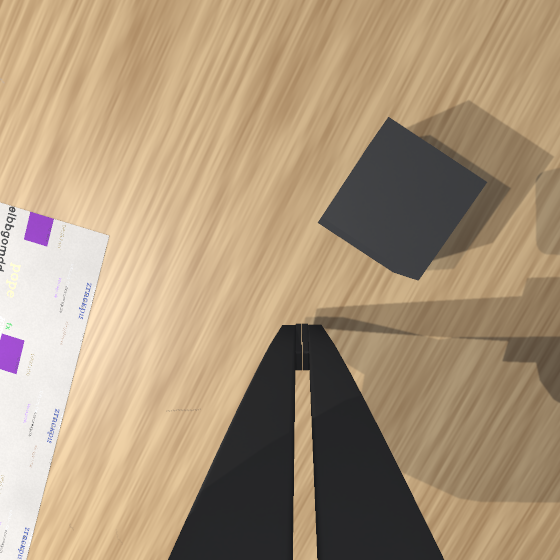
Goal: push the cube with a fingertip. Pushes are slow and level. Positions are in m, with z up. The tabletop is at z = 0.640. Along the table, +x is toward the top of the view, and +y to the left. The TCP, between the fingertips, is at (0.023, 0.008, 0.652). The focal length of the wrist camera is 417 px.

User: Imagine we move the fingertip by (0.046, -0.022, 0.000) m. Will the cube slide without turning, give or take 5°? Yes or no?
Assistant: No

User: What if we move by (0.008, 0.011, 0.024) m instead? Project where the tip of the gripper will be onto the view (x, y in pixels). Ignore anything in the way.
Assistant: (269, 321)

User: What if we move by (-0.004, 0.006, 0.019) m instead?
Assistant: (283, 353)
